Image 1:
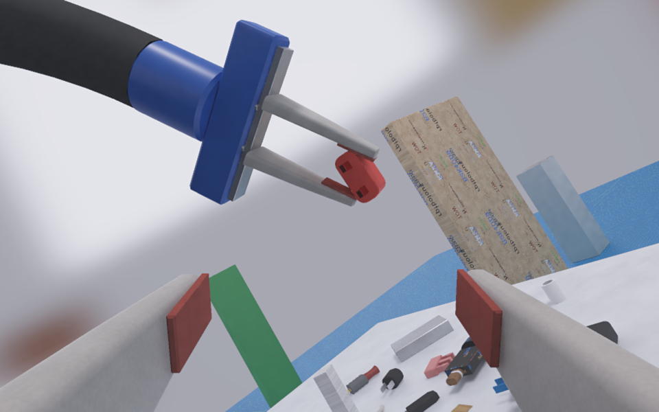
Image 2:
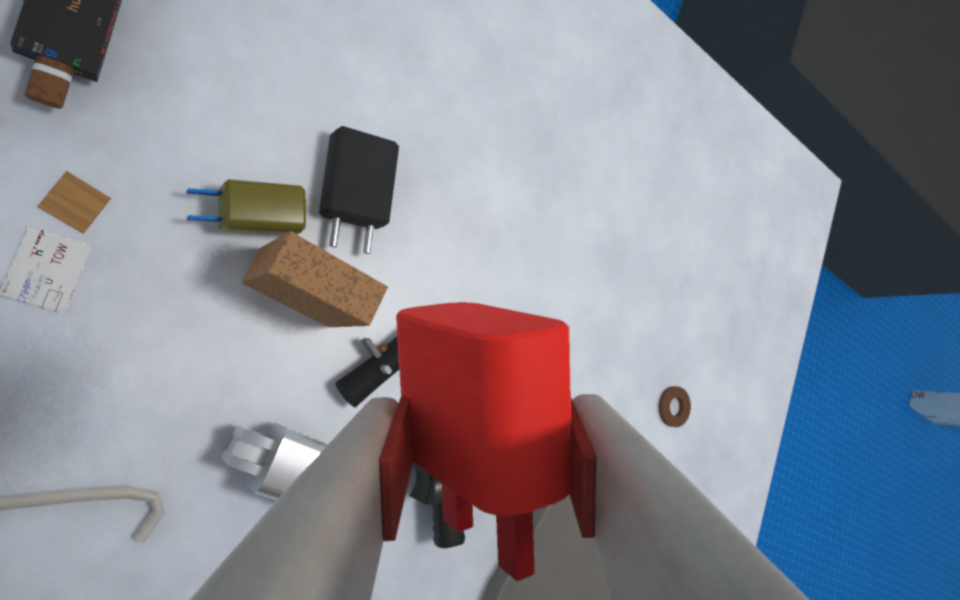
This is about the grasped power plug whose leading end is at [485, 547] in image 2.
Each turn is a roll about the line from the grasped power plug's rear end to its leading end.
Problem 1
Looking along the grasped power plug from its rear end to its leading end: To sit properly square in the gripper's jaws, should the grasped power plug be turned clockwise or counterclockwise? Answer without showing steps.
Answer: Clockwise
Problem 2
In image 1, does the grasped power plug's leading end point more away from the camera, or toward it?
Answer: Toward
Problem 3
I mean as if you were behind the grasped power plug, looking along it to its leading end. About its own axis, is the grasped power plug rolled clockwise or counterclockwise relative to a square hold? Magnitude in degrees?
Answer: Counterclockwise, 31°
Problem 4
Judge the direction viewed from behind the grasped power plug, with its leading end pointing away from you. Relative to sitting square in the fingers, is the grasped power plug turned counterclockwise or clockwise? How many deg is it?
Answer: Counterclockwise, 31°
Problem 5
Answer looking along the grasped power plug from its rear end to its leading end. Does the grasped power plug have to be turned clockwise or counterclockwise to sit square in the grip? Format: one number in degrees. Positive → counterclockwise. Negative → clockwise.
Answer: -31
